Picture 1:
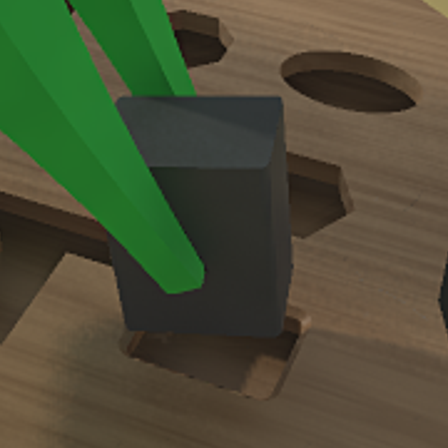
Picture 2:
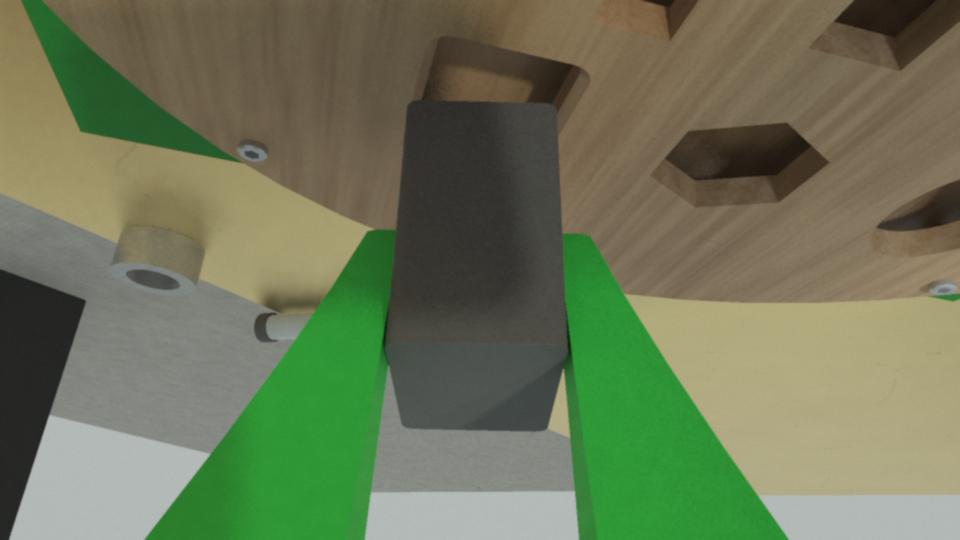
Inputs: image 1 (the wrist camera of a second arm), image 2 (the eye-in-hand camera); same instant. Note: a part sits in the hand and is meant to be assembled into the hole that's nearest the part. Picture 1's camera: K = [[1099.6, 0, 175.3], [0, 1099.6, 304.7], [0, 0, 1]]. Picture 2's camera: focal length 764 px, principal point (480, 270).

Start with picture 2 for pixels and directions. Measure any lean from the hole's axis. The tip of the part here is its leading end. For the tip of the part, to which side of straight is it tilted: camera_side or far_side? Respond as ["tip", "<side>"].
["tip", "far_side"]

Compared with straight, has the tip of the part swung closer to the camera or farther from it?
farther

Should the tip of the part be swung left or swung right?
It should be swung right.

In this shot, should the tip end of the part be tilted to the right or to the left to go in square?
It should be tilted to the right.

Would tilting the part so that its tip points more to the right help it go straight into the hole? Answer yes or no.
yes

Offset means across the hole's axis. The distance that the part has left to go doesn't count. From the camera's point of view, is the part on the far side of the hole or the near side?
The near side

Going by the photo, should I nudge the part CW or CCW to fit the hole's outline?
Nudge it 13° CW.

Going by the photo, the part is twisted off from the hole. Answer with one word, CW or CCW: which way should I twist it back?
CW

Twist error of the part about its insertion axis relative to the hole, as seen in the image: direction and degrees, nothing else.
counterclockwise 13°
